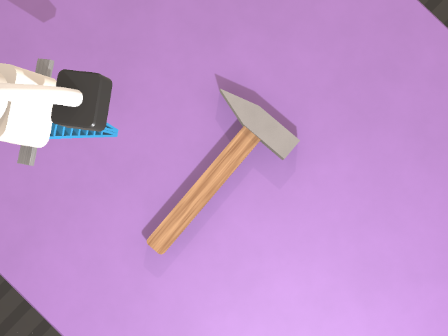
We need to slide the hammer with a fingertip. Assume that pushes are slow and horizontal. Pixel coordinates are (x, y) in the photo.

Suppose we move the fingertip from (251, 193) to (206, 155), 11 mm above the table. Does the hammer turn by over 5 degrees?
Yes.
